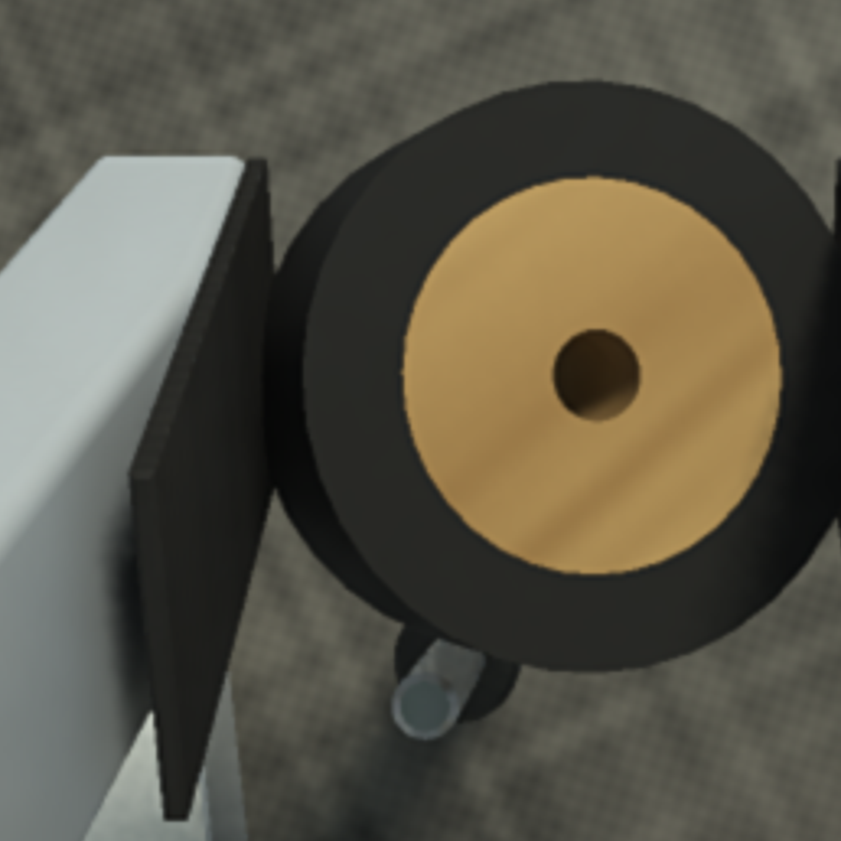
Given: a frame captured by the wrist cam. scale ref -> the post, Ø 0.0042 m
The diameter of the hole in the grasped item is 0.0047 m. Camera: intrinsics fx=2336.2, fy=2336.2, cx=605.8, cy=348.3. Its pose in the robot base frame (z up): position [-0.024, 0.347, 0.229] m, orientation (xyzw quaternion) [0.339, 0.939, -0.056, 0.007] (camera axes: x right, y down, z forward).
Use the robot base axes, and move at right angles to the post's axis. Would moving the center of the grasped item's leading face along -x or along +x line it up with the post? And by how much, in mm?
+x, 18 mm
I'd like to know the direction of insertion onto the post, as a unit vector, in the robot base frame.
[0.00, -0.08, -1.00]
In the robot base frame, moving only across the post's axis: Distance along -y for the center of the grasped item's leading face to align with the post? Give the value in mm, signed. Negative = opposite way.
-12
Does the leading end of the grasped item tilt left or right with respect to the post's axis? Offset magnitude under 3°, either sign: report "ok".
Left
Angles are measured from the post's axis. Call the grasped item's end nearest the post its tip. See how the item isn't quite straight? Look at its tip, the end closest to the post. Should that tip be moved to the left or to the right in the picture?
Right
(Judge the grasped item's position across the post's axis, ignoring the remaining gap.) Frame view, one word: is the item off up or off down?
up
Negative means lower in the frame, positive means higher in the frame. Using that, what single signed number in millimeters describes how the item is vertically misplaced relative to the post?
+20 mm
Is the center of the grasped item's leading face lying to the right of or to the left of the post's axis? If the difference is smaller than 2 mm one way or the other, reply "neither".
Right
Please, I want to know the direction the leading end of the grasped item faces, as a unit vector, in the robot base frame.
[0.24, -0.27, -0.93]
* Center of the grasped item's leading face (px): [512, 383]
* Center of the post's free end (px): [424, 706]
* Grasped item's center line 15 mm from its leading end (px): [592, 375]
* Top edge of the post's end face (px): [424, 681]
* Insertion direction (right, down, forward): [0.00, 0.04, 1.00]
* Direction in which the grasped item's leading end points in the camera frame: [-0.31, 0.04, 0.95]
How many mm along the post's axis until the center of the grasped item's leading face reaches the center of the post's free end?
Unclear from nearly end-on: roughly 9 to 25 mm. A side view would settle it.
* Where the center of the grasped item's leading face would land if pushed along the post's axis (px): [522, 389]
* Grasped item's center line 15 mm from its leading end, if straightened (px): [500, 376]
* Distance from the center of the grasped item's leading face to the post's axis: 21 mm
